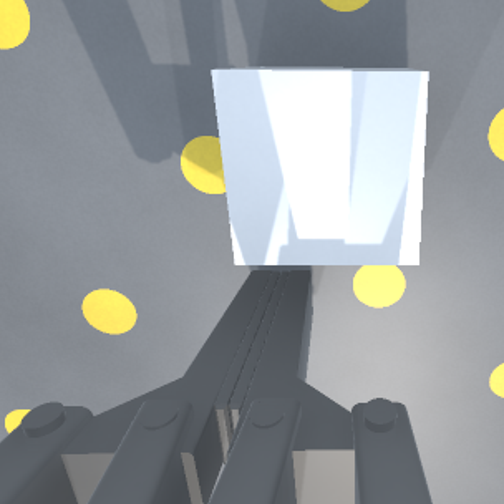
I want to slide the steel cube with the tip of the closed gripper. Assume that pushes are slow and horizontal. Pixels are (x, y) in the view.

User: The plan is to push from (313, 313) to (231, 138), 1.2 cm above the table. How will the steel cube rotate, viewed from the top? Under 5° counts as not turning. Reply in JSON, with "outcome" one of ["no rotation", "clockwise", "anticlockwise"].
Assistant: {"outcome": "clockwise"}
